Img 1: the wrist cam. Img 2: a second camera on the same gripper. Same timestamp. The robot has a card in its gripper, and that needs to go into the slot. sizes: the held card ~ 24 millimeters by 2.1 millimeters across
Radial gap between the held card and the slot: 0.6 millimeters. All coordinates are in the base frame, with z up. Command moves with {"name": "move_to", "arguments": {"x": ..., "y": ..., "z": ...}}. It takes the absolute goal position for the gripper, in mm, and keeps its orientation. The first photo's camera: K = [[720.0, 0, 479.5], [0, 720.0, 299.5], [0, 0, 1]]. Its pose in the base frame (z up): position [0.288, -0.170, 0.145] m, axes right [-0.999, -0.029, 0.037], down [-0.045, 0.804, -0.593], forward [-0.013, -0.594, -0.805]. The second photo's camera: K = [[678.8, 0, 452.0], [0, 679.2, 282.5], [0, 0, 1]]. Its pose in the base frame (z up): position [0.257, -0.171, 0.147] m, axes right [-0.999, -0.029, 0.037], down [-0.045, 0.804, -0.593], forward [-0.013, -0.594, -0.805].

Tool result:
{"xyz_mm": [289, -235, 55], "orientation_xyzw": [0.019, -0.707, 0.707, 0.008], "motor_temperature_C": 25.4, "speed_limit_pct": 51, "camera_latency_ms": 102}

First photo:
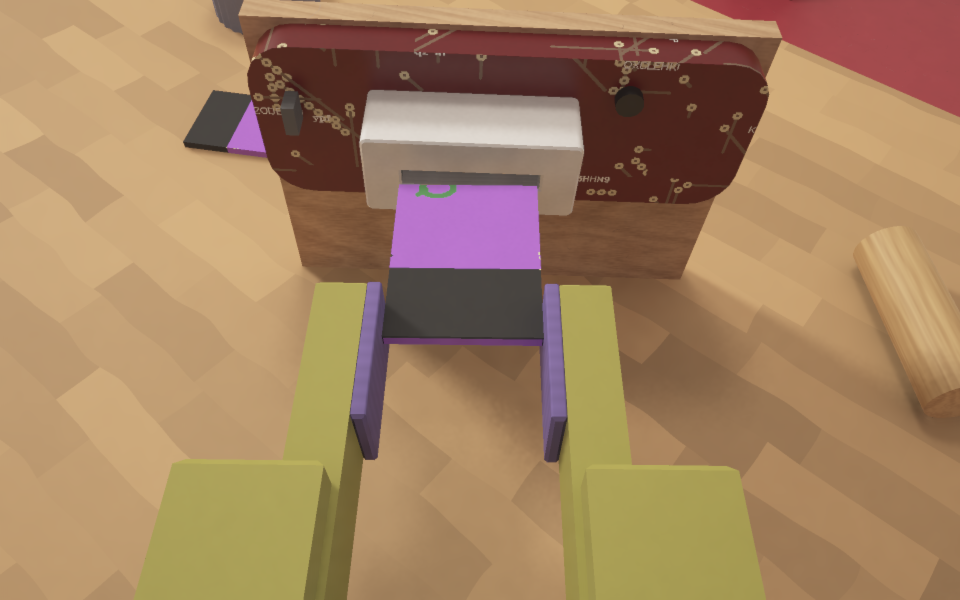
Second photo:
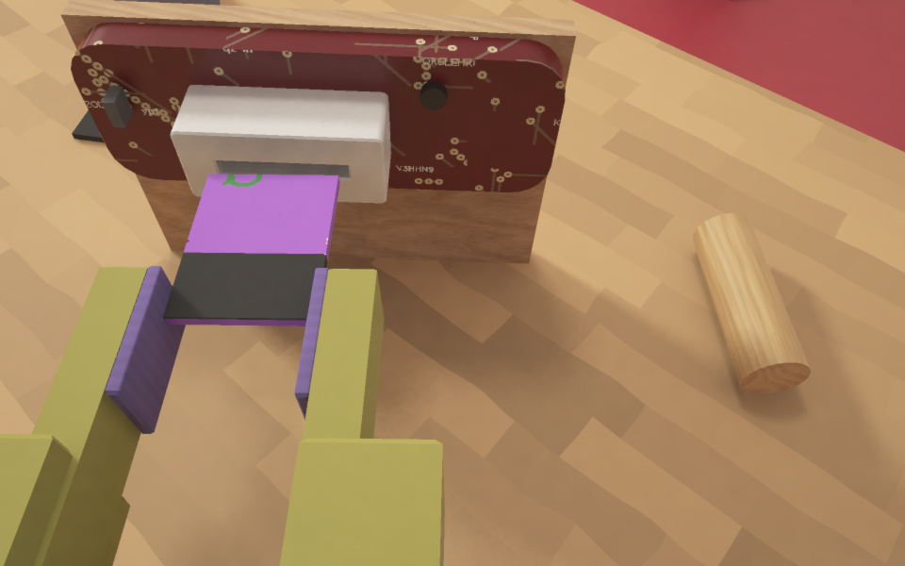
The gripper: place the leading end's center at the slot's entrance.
{"name": "move_to", "arguments": {"x": 289, "y": -239, "z": 53}}
